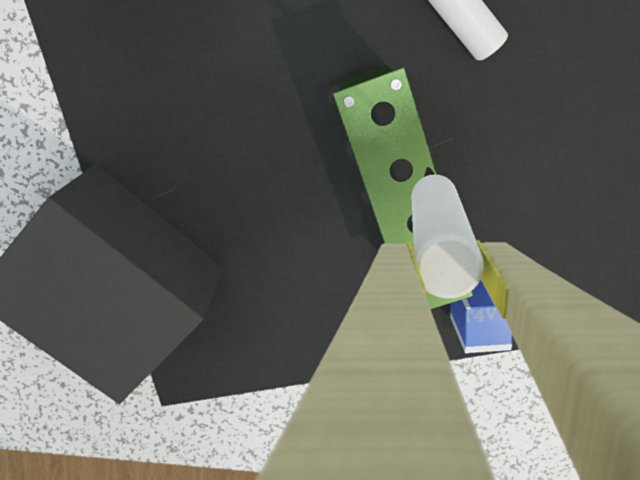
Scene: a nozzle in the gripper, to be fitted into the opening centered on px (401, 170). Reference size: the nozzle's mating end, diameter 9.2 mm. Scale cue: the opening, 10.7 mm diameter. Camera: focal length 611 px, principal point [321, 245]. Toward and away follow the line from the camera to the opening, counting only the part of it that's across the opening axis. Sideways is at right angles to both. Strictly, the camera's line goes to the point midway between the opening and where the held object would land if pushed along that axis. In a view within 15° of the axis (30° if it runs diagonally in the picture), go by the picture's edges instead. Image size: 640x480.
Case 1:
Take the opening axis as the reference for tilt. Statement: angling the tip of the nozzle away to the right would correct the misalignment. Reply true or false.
false

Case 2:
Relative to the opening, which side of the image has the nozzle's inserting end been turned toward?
Right

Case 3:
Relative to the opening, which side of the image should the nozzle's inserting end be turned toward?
Left

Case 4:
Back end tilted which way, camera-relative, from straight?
Toward the camera.

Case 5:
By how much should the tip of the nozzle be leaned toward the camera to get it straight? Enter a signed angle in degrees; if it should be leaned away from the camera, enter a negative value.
8°

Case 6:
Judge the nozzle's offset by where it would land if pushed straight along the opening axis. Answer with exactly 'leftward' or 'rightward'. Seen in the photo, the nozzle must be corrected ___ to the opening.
leftward

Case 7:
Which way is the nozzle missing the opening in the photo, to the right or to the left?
It's missing it to the right.

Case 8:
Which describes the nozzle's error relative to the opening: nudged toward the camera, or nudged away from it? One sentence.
It's nudged toward the camera.

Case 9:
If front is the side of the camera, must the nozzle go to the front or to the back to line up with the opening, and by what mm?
To the back, 4.7 mm.

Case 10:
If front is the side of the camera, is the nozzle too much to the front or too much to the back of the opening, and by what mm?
Too much to the front, 4.7 mm.
